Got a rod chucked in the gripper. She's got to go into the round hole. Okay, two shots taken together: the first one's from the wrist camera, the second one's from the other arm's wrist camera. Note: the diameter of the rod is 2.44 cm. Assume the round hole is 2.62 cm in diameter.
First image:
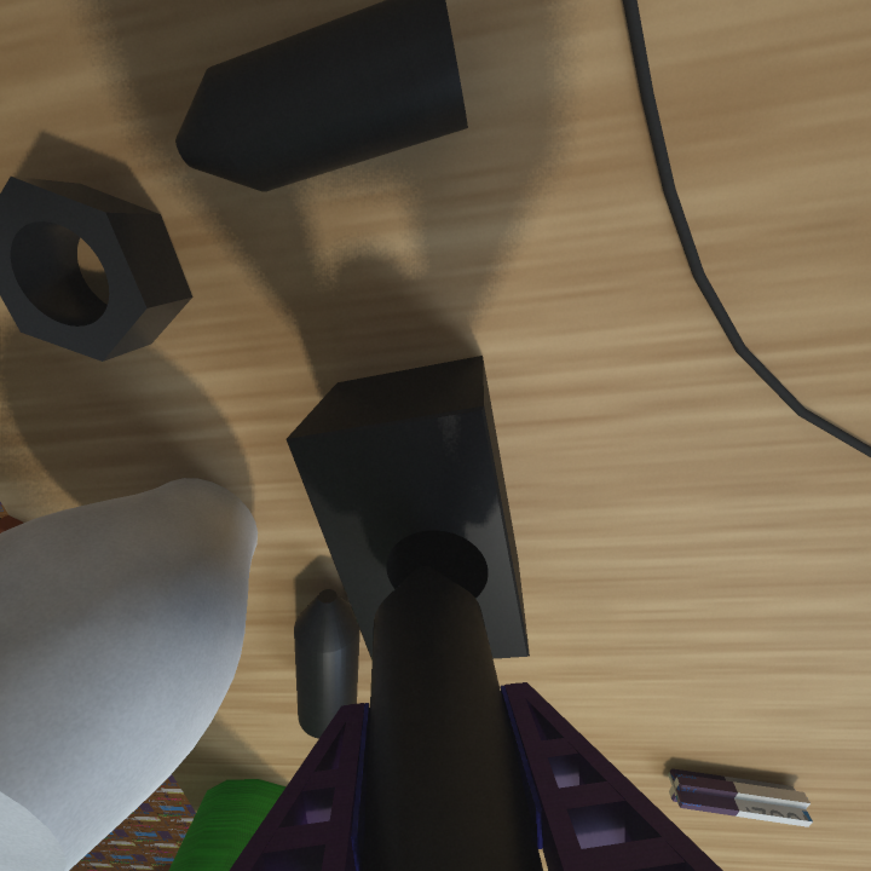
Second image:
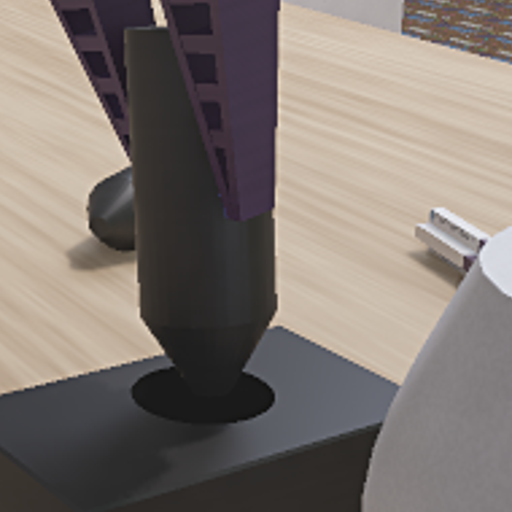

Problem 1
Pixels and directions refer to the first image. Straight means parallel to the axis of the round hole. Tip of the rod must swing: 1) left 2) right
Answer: 2
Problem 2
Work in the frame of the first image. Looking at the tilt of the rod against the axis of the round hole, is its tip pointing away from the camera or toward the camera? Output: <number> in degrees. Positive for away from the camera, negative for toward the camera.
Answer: 2
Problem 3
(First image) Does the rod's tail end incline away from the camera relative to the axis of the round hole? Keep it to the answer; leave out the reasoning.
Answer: no
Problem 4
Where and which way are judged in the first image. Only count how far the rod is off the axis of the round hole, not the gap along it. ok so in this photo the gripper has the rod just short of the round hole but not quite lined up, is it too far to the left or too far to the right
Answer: too far to the left
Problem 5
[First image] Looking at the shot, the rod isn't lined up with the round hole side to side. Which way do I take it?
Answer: Right
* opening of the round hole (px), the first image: [436, 571]
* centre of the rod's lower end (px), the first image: [424, 576]
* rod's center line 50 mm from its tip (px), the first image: [446, 807]
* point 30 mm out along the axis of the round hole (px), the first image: [423, 679]
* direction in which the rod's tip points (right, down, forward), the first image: [-0.09, -0.42, 0.90]
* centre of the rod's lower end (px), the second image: [211, 391]
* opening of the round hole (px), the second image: [202, 393]
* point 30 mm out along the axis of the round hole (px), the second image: [209, 237]
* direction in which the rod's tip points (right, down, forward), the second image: [0.07, 0.97, 0.21]
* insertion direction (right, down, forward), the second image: [0.00, 0.93, 0.37]
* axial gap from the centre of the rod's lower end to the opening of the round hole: 1.6 mm
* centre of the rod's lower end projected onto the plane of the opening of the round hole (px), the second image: [211, 400]
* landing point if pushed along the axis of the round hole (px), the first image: [424, 572]
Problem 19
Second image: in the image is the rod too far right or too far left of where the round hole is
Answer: too far right
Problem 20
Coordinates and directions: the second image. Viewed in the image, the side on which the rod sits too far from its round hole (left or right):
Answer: Right
